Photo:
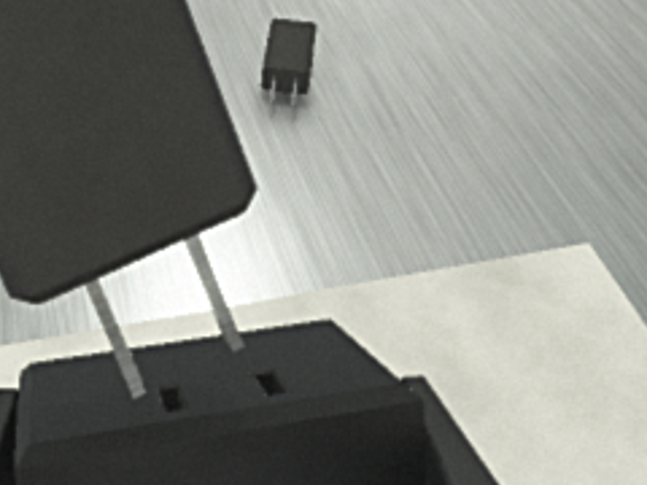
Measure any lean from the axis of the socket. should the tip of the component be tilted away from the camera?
no
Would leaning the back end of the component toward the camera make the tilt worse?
Yes
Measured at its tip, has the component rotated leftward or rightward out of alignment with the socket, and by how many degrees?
Rightward, 16.2°
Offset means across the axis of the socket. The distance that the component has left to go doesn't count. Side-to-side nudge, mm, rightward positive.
4 mm
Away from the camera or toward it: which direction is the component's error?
Toward the camera.
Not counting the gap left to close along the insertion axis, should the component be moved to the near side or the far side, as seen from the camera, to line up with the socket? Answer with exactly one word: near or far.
far
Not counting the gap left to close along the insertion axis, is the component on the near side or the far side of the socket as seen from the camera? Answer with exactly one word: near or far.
near
